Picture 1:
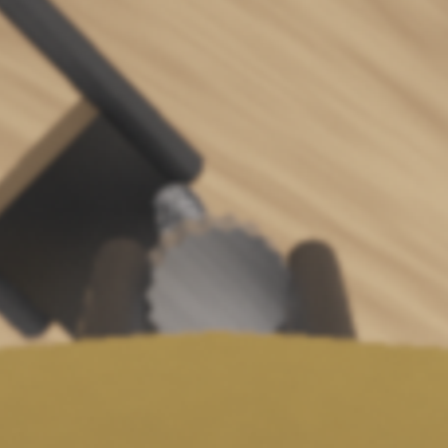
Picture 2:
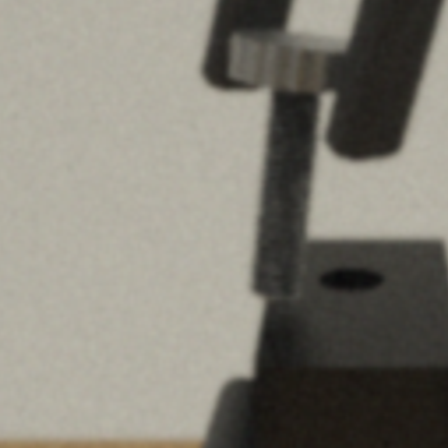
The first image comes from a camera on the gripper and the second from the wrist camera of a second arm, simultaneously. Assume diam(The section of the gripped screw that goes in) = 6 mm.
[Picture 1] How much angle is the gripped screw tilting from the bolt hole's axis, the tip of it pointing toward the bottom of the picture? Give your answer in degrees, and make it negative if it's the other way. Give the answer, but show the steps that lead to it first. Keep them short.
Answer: Tip at (178, 208)
20 mm back along its center line: (207, 268)
If it were straight, that would be at (215, 243)
The difference has a component of 25.6 px toward the bottom of the picture
At about 9.53 px/mm, that's 25.6 / 9.53 = 2.7 mm
Its rear end leans asin(2.7 / 20) = 8° that way, so its tip points toward the top of the picture
Answer: -8
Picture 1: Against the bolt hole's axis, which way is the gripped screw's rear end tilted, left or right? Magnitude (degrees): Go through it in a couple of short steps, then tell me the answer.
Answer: Tip at (178, 208)
20 mm back along its center line: (207, 268)
If it were straight, that would be at (215, 243)
The difference has a component of 7.5 px left
At about 9.55 px/mm, that's 7.5 / 9.55 = 0.8 mm
Its rear end leans asin(0.8 / 20) = 2° that way, so its tip points right
Answer: left, 2°
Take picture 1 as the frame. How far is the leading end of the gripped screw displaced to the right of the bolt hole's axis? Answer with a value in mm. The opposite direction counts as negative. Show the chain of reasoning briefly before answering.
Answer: Tip at (178, 208), bolt hole at (175, 302)
Gap along the axis ≈ 1.9 mm
Pushed straight in, it lands at (175, 205)
Its miss has a component of 0.5 px right
Scale that way ≈ 8.26 px/mm
Offset = 0.5 / 8.26 = 0.1 mm
Answer: +0.1
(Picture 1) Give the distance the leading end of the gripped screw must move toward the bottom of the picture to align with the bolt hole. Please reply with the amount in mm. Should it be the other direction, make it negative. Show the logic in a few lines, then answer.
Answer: Tip at (178, 208), bolt hole at (175, 302)
Gap along the axis ≈ 1.9 mm
Pushed straight in, it lands at (175, 205)
Its miss has a component of 96.3 px toward the top of the picture
Scale that way ≈ 8.2 px/mm
Offset = 96.3 / 8.2 = 11.7 mm
Answer: +11.7
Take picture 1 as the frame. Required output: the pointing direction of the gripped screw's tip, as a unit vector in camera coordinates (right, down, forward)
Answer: [-0.17, -0.33, 0.93]
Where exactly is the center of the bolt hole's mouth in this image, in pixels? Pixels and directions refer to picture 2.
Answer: (351, 279)
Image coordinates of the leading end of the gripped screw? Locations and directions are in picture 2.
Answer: (275, 292)
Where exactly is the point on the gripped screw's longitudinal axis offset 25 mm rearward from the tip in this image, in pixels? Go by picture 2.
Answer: (299, 64)
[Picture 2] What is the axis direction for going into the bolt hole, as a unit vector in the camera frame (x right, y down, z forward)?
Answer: [0.00, 0.89, 0.47]
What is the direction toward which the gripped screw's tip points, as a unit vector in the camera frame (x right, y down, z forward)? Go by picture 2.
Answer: [-0.12, 0.91, 0.40]
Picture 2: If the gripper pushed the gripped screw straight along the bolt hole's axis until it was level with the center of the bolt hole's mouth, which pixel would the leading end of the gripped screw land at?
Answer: (275, 308)
